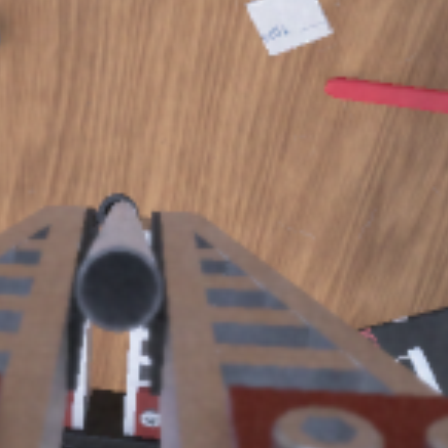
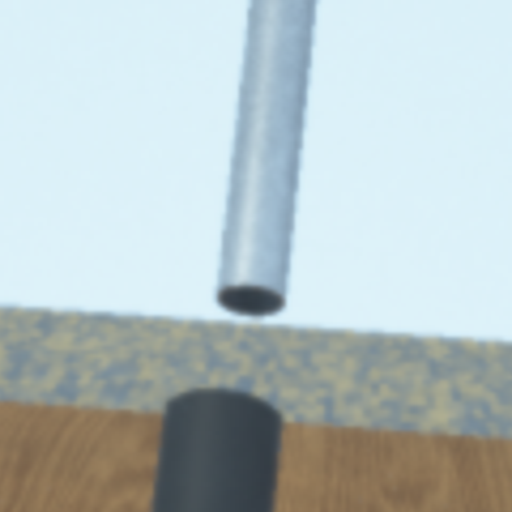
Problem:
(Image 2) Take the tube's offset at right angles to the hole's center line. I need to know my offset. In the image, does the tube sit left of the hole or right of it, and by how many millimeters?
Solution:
Right of it, 1.1 mm
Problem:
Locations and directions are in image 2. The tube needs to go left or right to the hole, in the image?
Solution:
Left
